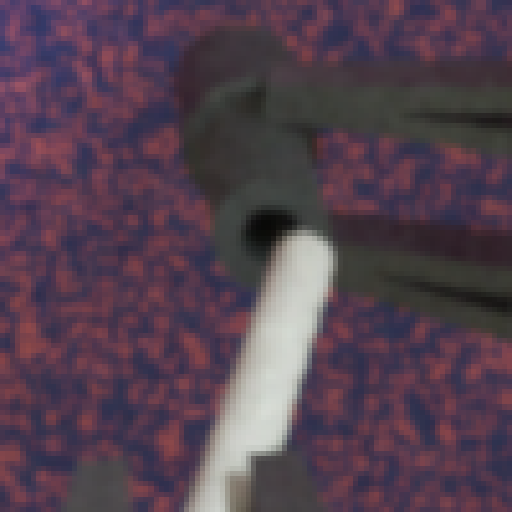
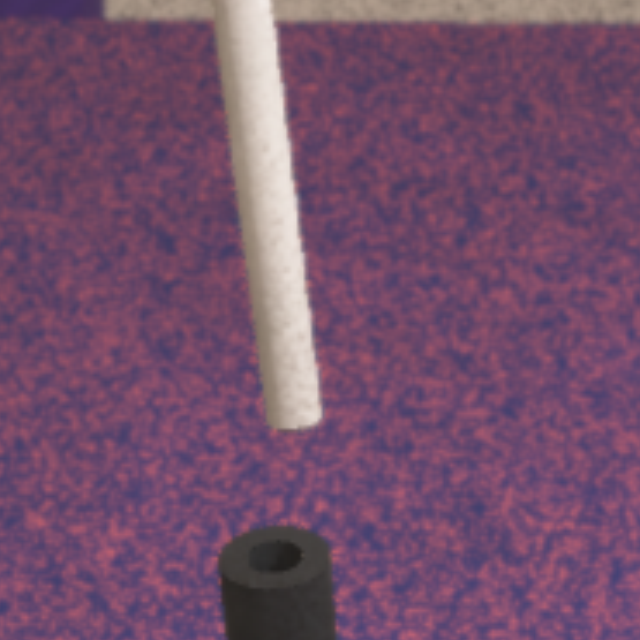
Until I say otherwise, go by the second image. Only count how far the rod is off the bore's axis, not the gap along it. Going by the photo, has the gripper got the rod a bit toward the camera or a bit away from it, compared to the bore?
A bit toward the camera, 1.4 mm.
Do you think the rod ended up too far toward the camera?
Yes
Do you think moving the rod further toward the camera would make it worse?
Yes
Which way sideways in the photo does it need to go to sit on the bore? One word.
left
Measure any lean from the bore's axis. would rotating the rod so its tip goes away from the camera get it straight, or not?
yes
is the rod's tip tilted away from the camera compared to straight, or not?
no
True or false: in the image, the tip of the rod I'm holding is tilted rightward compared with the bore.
True
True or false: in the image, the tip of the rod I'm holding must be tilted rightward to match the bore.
False
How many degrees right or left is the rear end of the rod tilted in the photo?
2.6° left.
